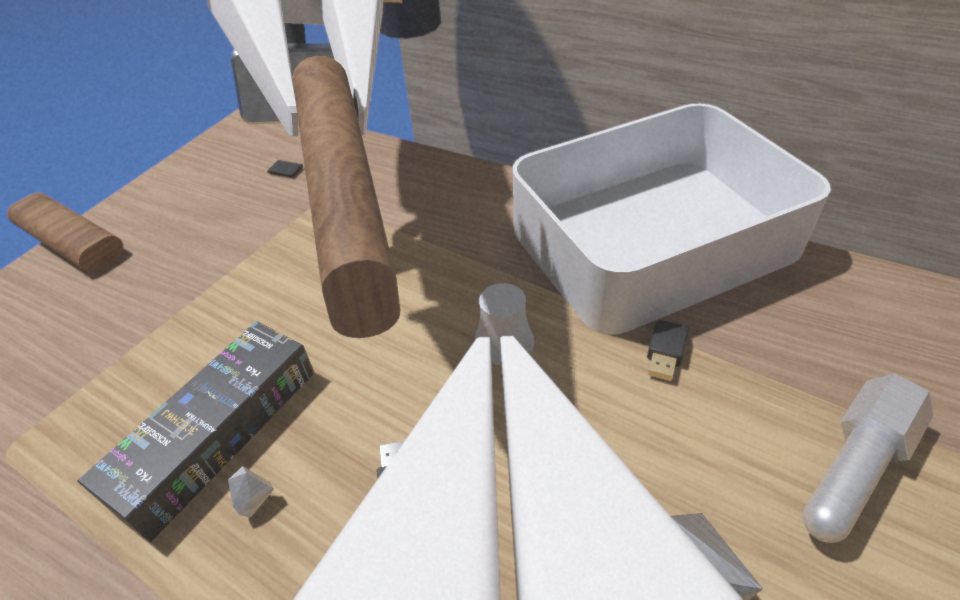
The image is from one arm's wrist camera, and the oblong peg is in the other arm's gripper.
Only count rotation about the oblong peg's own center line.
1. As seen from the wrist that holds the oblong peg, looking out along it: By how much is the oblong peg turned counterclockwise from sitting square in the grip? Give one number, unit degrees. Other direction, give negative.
-9
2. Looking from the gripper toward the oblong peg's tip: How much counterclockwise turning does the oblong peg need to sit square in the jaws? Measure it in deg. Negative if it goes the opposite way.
9
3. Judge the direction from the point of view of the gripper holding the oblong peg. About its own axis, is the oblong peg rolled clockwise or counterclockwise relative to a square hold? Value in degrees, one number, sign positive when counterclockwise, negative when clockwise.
-9
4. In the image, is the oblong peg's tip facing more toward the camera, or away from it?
toward
